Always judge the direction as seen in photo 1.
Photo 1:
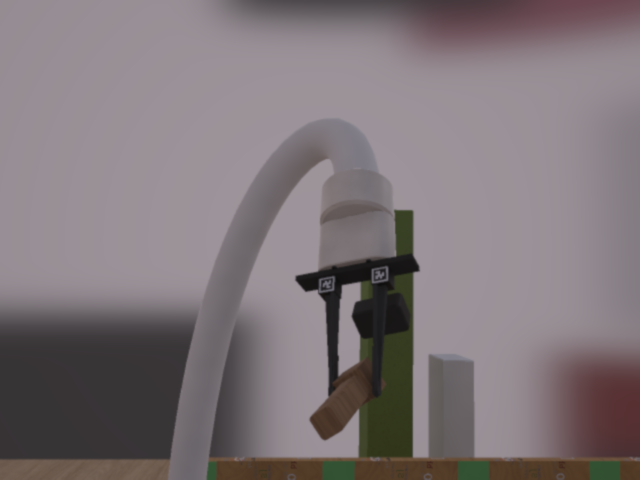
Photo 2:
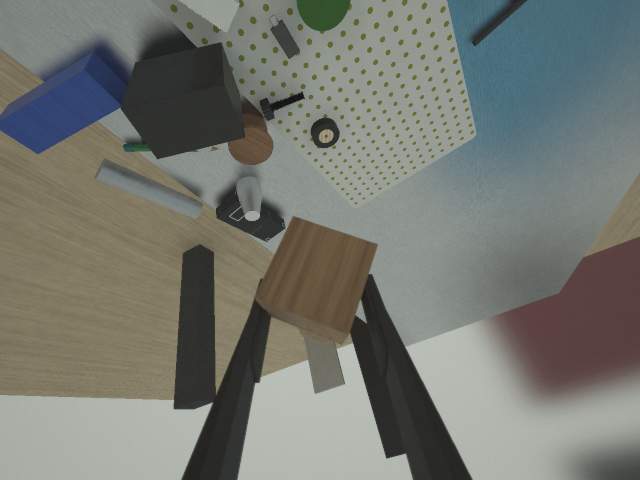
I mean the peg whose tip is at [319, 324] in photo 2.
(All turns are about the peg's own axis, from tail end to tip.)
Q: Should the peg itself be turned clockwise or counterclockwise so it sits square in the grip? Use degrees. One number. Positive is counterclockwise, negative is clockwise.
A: -23
